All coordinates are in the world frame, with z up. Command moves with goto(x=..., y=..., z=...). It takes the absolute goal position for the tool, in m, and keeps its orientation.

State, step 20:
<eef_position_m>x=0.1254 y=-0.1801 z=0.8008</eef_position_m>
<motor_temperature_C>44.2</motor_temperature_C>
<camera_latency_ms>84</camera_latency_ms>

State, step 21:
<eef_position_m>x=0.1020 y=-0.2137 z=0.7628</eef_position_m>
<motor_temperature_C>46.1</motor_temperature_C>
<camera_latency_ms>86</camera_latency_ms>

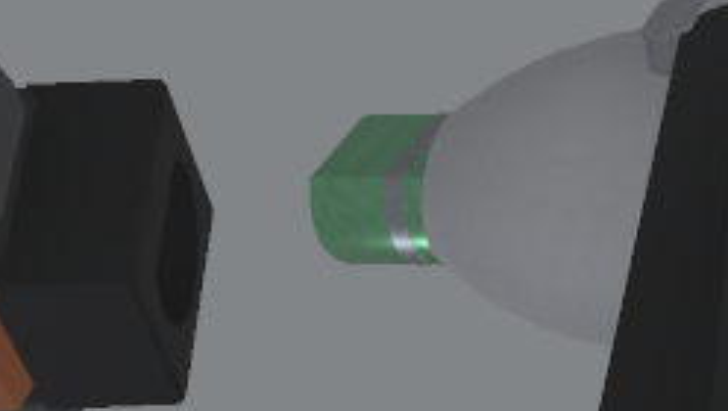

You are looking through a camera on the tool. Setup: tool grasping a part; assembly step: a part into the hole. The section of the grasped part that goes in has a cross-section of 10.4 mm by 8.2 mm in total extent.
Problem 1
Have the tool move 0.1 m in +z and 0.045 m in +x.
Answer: goto(x=0.1470, y=-0.2137, z=0.8628)
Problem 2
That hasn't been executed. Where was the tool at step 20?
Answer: x=0.1254 y=-0.1801 z=0.8008
